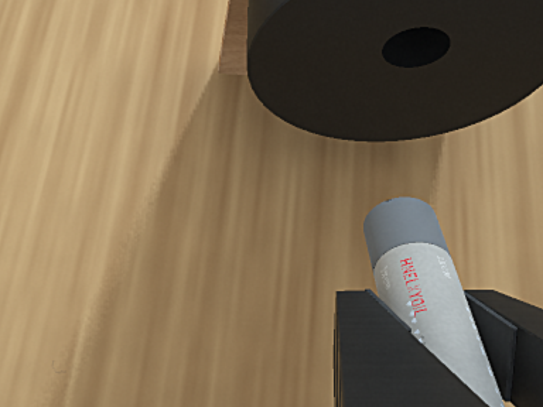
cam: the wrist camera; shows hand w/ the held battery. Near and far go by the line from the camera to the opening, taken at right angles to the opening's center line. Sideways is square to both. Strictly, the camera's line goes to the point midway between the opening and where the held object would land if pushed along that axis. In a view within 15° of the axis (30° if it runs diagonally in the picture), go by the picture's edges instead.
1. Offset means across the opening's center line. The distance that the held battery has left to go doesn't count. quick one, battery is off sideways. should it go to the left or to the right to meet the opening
to the right
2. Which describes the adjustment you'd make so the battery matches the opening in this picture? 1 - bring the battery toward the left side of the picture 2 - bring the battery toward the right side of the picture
2
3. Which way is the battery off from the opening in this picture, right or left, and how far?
Left, 6.7 mm
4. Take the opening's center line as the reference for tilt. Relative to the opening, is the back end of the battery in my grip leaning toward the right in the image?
Yes
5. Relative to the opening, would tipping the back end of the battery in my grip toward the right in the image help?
No
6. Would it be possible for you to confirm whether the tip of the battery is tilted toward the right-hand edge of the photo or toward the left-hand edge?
It is tilted toward the left-hand edge.
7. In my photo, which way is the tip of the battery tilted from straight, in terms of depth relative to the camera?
Away from the camera
